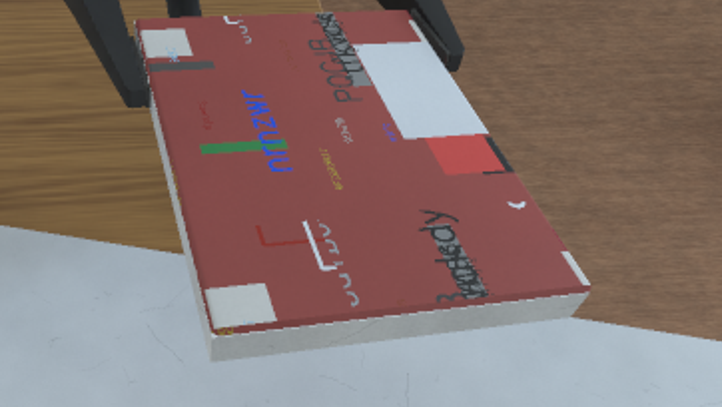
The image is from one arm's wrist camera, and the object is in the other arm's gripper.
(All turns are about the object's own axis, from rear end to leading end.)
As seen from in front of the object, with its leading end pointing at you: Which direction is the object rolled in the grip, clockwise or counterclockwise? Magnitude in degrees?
1.9° clockwise
